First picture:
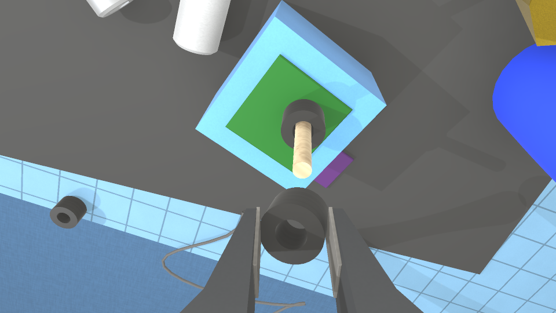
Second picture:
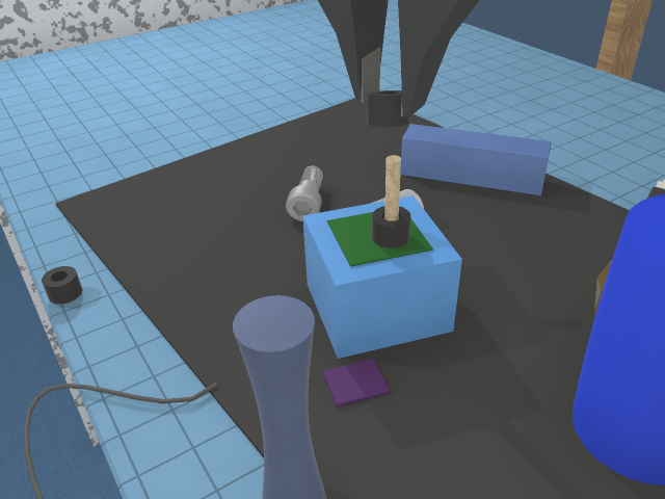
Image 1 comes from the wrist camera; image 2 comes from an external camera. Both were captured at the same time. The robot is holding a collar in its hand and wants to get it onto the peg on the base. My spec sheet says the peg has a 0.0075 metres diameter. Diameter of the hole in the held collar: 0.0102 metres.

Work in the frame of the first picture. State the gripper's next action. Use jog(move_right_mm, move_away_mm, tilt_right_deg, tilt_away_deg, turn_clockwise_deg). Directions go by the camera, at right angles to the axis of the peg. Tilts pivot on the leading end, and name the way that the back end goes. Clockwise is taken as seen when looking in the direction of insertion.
jog(0.5, -5.0, 10, 13, 0)
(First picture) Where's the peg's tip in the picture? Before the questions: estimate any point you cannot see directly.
(302, 170)
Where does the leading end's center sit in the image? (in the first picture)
(299, 215)
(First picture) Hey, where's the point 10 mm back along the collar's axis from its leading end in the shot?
(293, 228)
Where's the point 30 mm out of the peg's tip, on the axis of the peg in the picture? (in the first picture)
(300, 220)
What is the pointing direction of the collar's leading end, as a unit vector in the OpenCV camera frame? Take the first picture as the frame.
[0.24, -0.28, 0.93]
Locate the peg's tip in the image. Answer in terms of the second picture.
(393, 158)
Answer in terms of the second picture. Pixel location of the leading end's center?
(388, 123)
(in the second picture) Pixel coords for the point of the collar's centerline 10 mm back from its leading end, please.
(388, 102)
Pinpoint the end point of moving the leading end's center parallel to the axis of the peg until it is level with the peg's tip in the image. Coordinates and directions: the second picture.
(387, 162)
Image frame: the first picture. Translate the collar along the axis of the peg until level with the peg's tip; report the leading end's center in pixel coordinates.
(300, 181)
